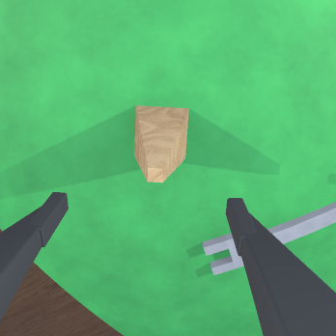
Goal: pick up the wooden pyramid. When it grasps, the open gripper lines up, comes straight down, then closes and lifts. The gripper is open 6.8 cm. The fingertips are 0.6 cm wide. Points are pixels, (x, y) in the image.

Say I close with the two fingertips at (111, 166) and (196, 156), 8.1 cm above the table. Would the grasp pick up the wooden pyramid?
Yes.
